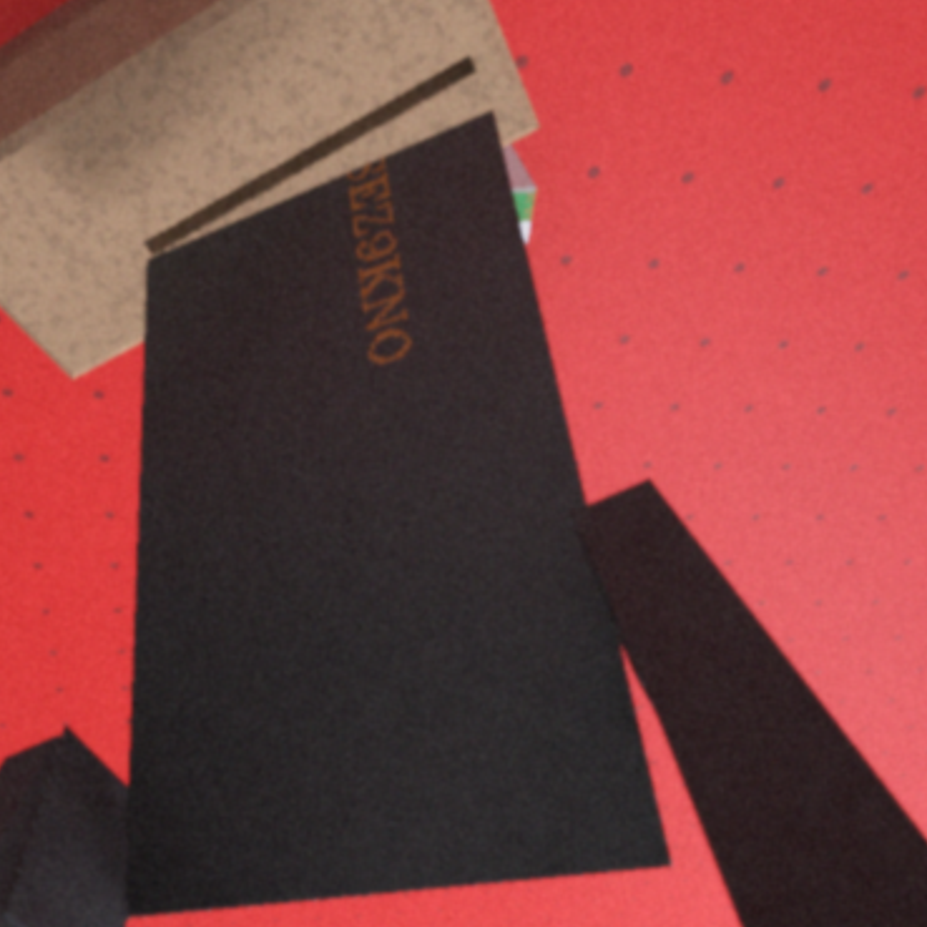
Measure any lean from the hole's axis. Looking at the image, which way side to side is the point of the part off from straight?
Right

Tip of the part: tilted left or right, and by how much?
Right by 3°

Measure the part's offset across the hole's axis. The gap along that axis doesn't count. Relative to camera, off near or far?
Near

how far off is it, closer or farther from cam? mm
closer, 1 mm

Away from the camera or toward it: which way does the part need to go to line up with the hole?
away

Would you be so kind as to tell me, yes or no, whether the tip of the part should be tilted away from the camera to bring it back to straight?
Yes

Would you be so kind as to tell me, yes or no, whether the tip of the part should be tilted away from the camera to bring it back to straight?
Yes

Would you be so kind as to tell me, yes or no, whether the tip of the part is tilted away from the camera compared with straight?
No
